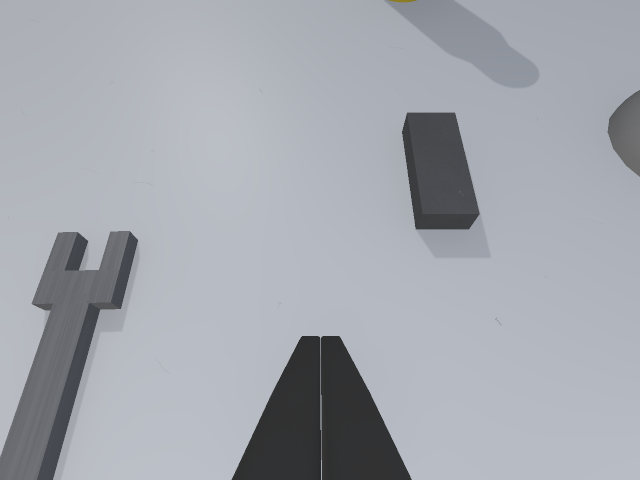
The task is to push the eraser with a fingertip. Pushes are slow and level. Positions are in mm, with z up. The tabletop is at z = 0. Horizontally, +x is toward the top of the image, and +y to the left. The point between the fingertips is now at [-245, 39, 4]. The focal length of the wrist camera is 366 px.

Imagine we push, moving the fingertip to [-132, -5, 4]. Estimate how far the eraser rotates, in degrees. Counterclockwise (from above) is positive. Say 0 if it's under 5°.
-13

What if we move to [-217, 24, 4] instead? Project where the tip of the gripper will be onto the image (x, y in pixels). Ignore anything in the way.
[358, 271]

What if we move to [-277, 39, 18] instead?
[320, 442]

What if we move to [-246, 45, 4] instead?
[305, 344]

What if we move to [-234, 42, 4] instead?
[312, 313]
